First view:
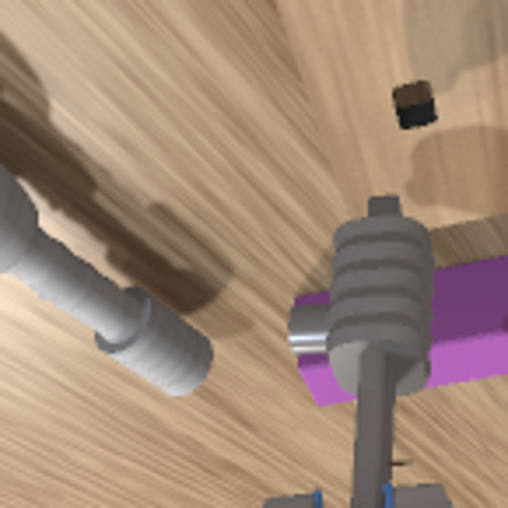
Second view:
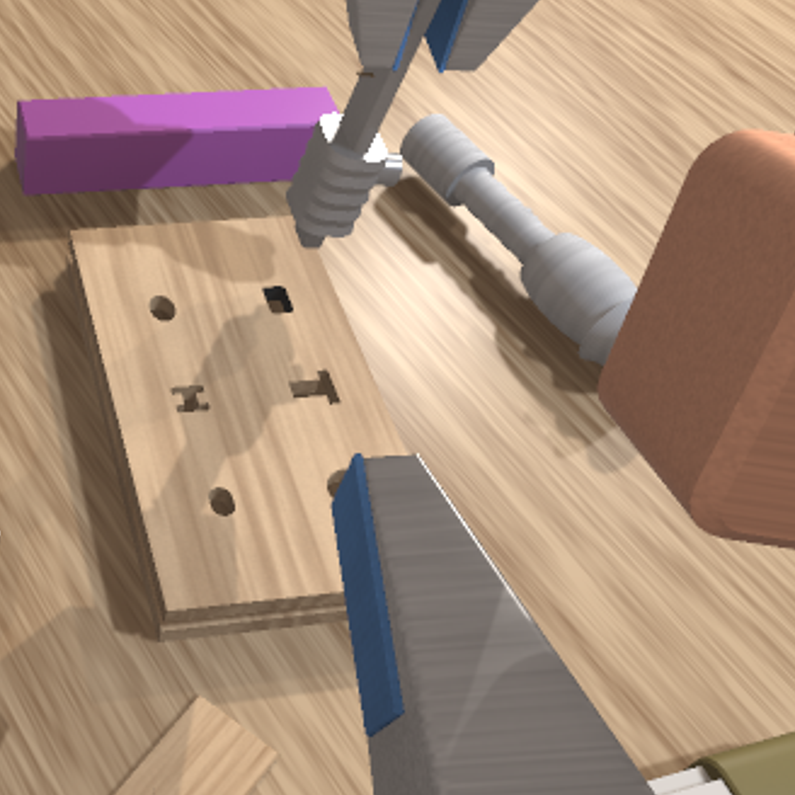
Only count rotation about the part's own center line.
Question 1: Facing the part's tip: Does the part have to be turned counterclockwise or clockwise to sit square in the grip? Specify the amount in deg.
Counterclockwise, 8°
